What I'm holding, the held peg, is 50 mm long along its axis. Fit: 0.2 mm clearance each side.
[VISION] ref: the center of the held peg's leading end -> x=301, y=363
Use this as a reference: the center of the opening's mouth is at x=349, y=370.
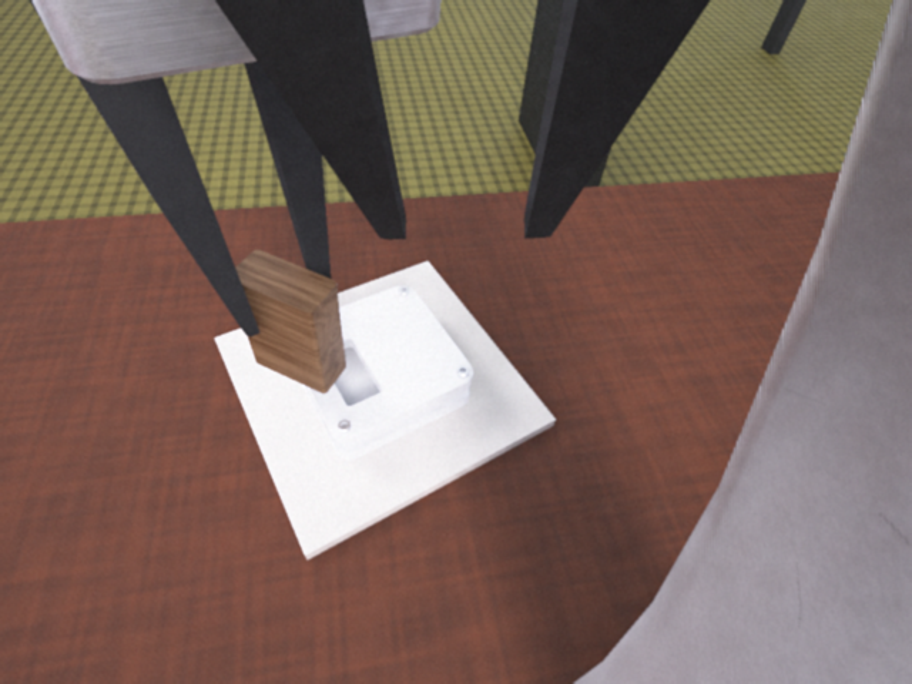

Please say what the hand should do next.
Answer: Twist the held peg 34° clockwise, as seen from its top. Move the held peg 1.95 cm right and 0.24 cm to the far side. Then push it straight in.
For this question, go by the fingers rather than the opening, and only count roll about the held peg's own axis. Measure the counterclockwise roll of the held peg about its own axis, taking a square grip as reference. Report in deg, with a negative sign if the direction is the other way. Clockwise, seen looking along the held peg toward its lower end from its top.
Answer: 30
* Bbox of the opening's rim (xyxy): [316, 337, 384, 407]
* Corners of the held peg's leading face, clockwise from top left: x=278, y=334, x=348, y=365, x=325, y=395, x=253, y=362
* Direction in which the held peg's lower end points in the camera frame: [-0.09, 0.63, 0.77]
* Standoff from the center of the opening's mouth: 1.54 cm
